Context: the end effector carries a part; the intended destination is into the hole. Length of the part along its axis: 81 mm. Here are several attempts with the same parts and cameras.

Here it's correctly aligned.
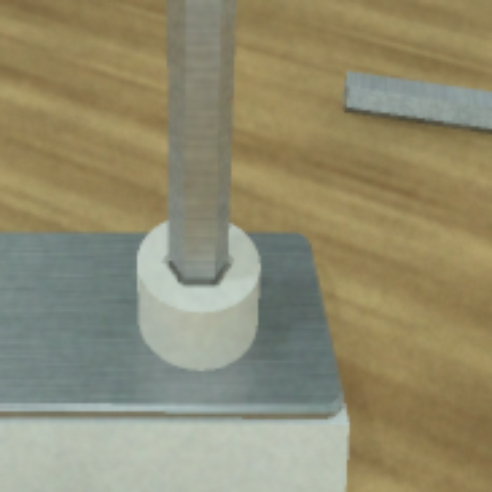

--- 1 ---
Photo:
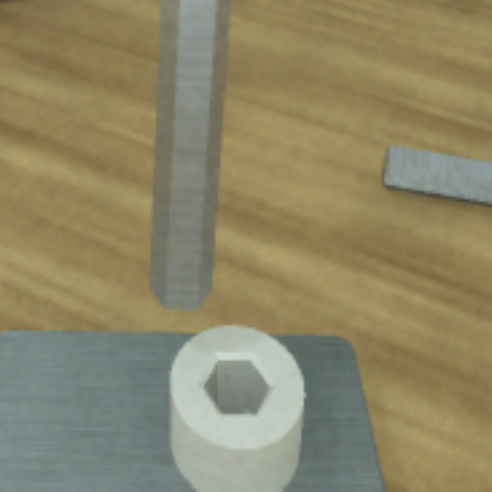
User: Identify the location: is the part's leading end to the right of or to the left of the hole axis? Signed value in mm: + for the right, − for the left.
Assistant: -9

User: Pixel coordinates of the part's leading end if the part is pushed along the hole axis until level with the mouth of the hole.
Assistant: (180, 332)
